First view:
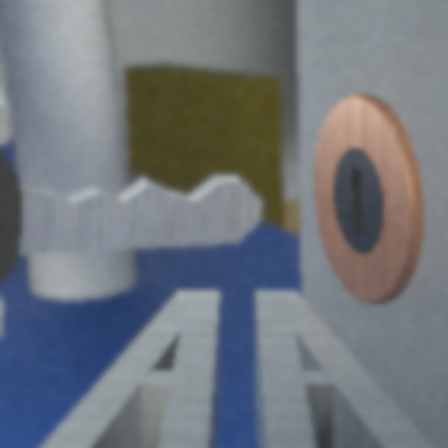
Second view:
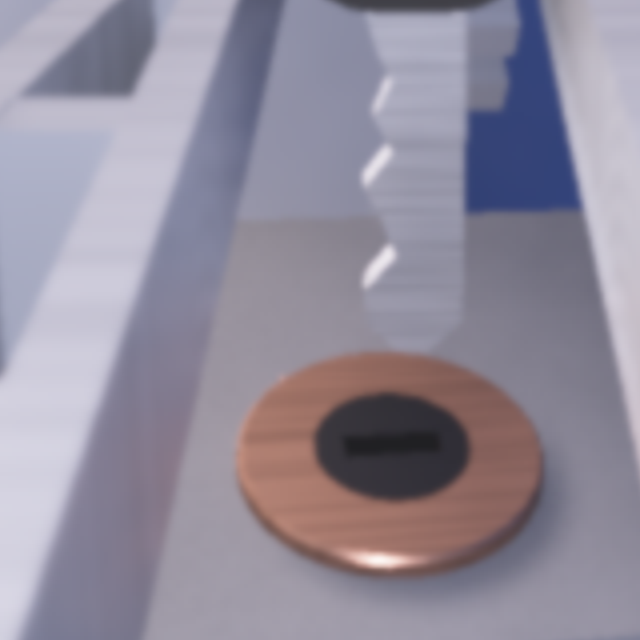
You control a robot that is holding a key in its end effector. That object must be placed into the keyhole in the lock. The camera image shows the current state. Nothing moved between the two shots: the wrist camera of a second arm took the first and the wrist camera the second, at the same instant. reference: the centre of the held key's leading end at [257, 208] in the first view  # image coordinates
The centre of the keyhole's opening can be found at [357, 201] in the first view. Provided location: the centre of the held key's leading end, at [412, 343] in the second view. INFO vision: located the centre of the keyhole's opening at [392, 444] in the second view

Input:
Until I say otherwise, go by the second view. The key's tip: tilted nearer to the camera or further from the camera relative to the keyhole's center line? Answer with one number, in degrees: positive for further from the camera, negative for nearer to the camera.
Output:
-0.8

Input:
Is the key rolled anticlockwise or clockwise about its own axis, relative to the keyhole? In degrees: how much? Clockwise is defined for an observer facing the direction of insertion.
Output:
9.6° clockwise

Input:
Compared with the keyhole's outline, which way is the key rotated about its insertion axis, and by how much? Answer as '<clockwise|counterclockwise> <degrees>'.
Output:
clockwise 9.6

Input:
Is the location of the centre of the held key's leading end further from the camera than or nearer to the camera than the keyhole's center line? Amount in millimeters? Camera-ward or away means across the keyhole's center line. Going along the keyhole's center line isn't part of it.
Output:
3.4 mm nearer

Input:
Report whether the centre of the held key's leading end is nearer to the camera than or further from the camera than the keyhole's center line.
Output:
Nearer
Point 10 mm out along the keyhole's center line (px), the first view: [291, 208]
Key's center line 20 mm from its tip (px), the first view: [113, 213]
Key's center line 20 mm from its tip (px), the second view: [412, 137]
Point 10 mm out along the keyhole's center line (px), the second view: [400, 352]
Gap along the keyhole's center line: 13.5 mm
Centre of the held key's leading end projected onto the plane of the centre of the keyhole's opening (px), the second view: [400, 470]
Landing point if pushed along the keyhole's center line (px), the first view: [346, 198]
